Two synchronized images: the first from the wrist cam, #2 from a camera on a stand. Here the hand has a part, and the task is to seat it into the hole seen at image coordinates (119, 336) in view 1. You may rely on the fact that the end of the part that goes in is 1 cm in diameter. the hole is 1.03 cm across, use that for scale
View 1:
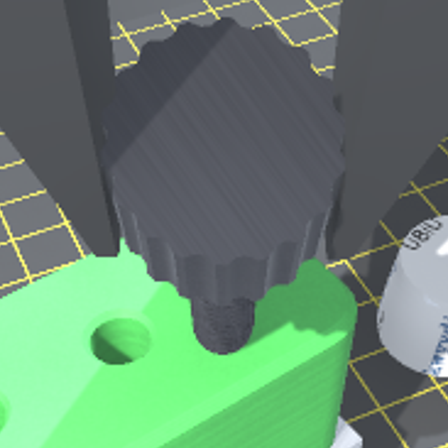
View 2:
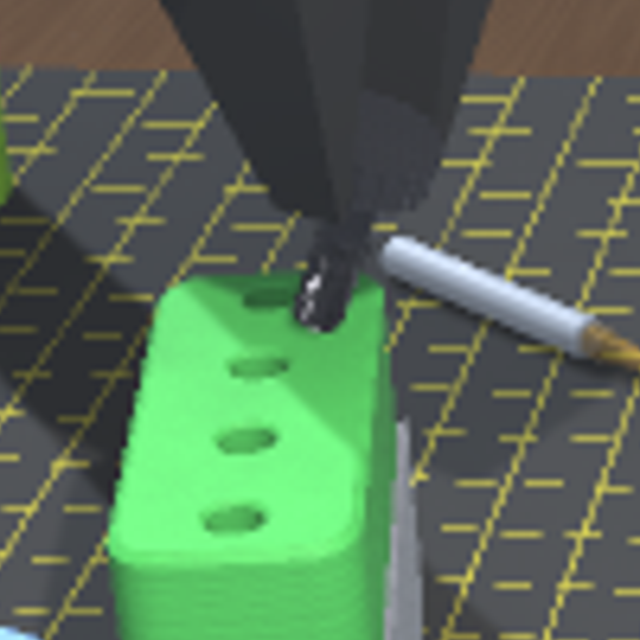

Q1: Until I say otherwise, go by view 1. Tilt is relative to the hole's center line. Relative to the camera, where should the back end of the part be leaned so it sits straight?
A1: Away from the camera
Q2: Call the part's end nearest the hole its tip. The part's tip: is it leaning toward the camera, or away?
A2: away
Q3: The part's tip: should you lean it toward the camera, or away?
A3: toward
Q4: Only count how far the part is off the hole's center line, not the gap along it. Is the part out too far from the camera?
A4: No
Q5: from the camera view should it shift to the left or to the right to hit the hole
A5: to the left
